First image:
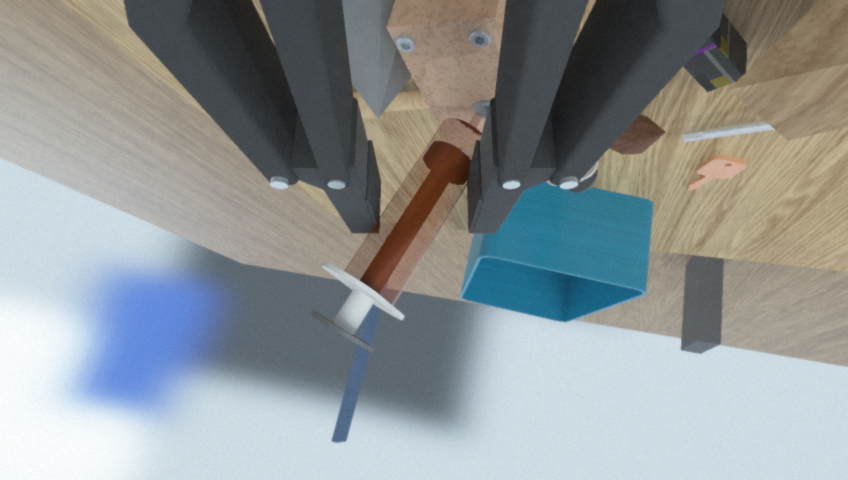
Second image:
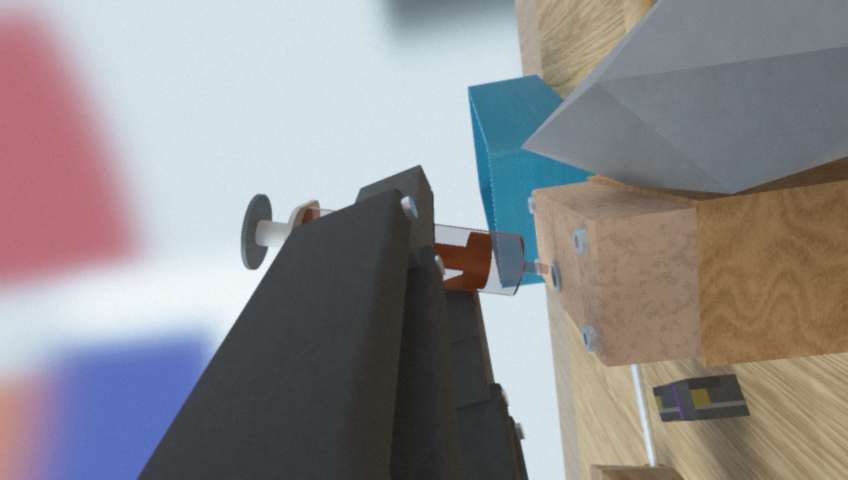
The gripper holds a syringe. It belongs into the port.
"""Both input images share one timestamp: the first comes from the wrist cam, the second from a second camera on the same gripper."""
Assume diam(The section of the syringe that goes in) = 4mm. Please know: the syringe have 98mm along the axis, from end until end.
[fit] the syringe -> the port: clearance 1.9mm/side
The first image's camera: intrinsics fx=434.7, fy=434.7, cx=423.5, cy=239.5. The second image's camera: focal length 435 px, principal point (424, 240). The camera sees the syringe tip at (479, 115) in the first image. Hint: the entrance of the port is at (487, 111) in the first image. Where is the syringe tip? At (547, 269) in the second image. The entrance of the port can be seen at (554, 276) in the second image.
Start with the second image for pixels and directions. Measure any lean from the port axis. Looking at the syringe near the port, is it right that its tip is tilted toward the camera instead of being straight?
No

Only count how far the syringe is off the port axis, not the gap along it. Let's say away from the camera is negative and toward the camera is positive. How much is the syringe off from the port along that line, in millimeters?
+1.6 mm

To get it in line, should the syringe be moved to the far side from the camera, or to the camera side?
To the far side from the camera, 1.6 mm.

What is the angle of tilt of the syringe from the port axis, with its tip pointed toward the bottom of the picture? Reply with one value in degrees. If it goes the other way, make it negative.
14

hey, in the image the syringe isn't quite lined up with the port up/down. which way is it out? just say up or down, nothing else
up

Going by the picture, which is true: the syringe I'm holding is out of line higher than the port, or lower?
higher

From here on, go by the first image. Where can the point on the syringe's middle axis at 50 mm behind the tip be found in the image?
(413, 218)

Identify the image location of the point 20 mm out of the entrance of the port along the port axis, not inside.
(478, 156)

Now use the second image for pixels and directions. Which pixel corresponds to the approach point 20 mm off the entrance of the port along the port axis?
(495, 284)

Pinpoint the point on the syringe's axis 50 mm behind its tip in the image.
(400, 250)

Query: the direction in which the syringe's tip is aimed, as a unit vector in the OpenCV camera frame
[0.99, 0.13, 0.05]

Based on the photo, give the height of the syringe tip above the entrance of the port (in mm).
2.0 mm

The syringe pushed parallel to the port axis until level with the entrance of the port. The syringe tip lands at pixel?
(553, 268)

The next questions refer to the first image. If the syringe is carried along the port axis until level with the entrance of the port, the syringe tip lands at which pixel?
(480, 110)
